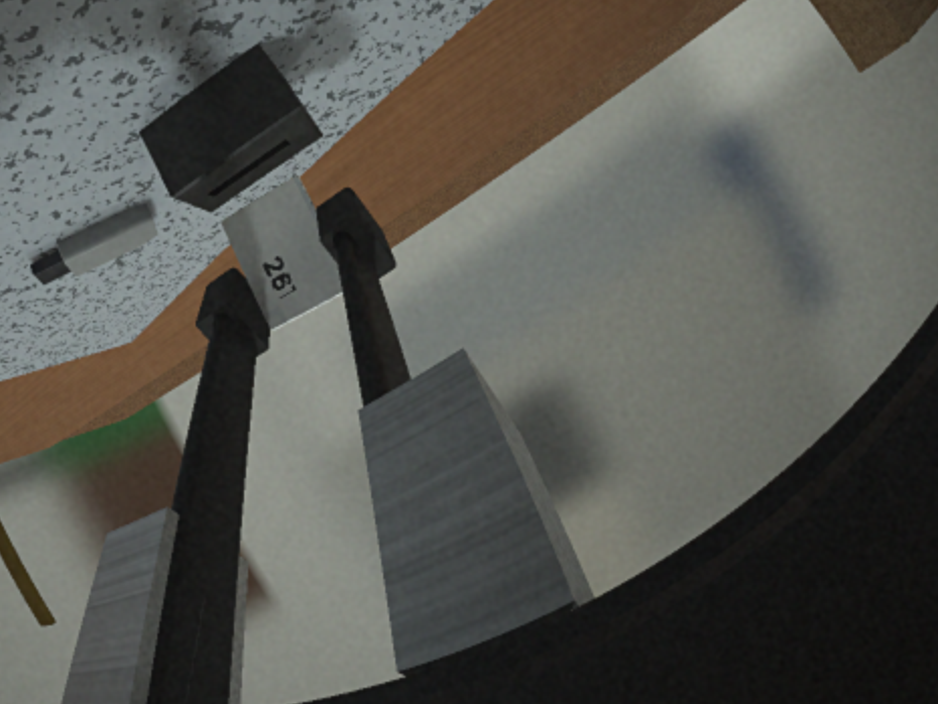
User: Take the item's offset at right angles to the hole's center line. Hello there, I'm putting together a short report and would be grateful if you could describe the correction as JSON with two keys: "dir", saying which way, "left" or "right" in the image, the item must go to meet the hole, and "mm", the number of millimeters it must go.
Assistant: {"dir": "right", "mm": 1.7}
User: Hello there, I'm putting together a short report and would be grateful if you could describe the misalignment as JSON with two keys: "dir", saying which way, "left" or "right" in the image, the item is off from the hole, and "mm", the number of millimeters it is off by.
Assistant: {"dir": "left", "mm": 1.7}
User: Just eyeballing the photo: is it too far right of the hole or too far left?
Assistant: It's too far left.
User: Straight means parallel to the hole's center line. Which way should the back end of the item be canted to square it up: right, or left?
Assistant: It should be canted right.
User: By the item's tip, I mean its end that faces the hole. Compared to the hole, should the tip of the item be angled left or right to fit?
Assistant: Left.
